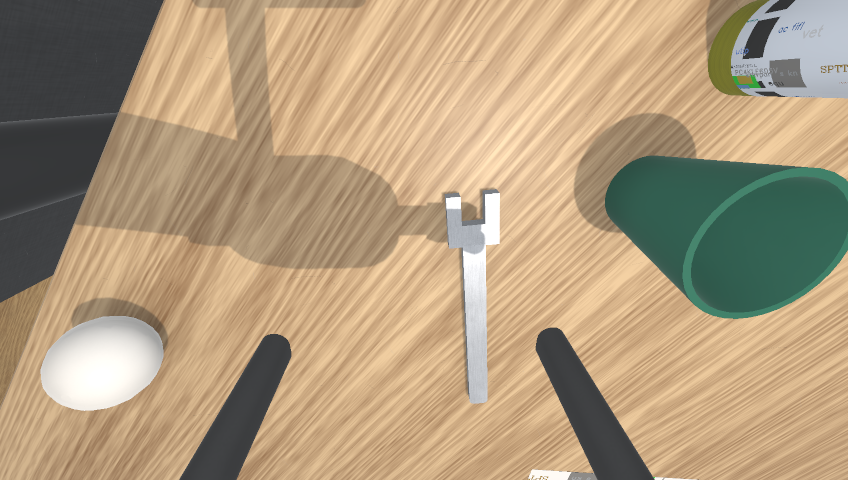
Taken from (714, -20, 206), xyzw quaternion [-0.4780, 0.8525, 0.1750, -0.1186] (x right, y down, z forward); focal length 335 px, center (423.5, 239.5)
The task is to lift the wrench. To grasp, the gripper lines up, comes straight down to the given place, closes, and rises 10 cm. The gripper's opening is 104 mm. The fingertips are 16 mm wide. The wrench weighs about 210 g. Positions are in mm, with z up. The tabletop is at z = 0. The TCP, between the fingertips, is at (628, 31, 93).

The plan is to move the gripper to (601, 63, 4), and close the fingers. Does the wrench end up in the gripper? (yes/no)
no
